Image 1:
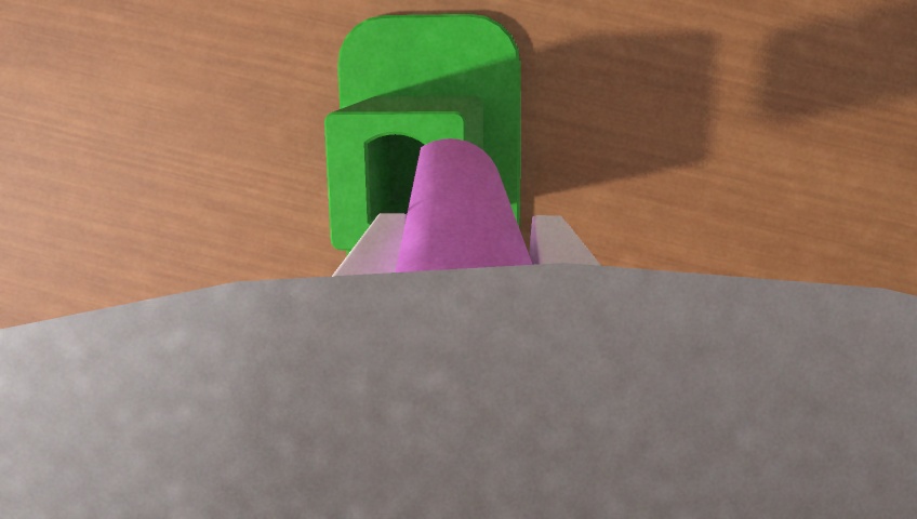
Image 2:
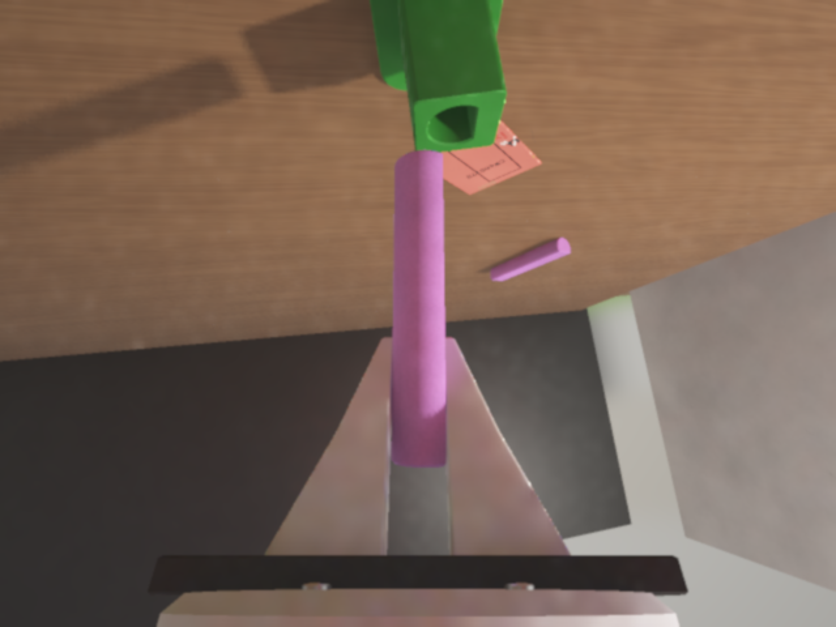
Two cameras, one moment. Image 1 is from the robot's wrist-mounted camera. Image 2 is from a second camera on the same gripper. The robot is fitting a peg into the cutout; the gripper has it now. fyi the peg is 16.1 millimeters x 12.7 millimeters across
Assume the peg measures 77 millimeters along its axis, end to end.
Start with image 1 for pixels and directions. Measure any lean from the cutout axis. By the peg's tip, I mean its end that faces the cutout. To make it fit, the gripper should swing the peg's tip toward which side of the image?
Right
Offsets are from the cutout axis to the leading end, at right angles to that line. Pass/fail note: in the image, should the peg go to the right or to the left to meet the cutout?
To the left
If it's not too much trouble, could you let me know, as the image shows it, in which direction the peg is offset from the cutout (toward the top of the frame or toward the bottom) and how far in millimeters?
Toward the top of the frame, 0.9 mm
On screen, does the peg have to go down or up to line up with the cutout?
Down
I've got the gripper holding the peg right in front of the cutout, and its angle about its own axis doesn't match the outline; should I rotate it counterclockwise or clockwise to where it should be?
Rotate it 2° counterclockwise.
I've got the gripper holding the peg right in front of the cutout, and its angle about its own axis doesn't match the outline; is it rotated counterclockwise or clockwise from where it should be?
It's rotated 2° clockwise from where it should be.
